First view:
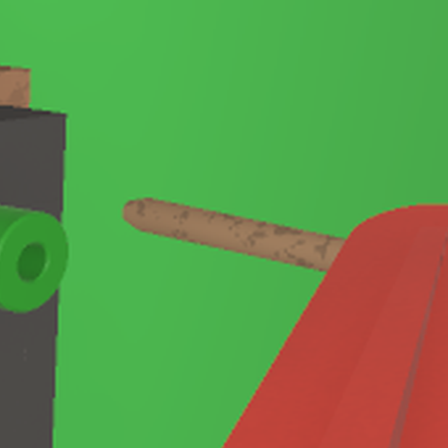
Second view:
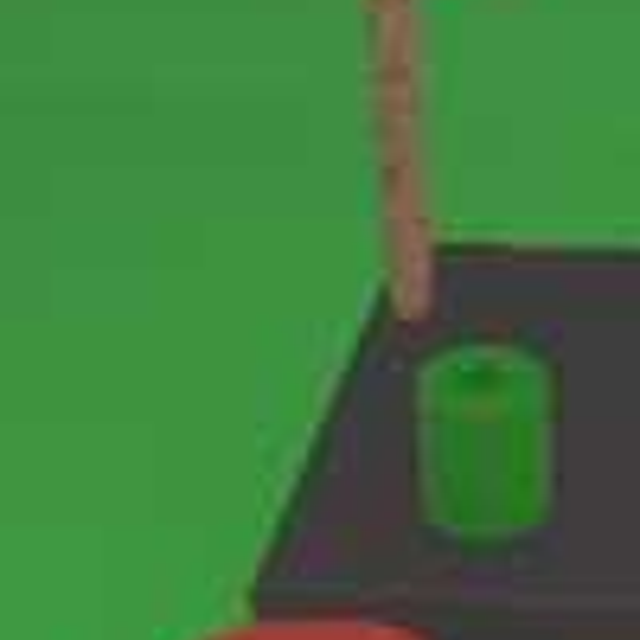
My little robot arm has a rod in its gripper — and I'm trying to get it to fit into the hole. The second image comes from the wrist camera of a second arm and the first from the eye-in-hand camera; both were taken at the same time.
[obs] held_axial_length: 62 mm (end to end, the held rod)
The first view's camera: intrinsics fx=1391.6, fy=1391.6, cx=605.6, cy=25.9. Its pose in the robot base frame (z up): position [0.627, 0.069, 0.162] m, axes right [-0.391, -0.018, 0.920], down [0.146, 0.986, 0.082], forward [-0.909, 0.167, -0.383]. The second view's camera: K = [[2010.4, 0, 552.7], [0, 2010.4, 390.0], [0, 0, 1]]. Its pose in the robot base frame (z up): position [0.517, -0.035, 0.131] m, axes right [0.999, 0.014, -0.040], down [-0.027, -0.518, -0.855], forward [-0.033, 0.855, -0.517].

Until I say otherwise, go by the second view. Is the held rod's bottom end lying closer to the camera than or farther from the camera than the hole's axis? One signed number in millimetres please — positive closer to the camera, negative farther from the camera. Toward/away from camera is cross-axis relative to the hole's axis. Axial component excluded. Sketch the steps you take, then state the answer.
The second view: tip at (411, 312), hole at (480, 375)
The first view: tip at (129, 211), hole at (33, 262)
Let g be the gap along the axis, d the offset away from the second view's camera, and s the offset to the right in the second view
s ≈ -5.8 mm
In the second view it looks 6.0 mm out along the axis: 0.86 g + 0.51 d + 0.01 s = 6.0
In the first view it looks -8.2 mm across the axis (down is positive): 0.86 d + 0.51 s = -8.2
Solving: g = 10.7 mm, d = -6.1 mm
Answer: 6.1
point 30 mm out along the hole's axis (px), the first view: (234, 301)
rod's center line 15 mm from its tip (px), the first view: (229, 232)
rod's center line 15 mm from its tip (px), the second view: (399, 154)
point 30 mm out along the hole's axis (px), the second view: (459, 76)
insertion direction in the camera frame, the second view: [0.04, 0.85, 0.52]
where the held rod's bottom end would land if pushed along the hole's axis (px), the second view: (420, 413)
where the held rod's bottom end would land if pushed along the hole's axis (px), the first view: (62, 199)
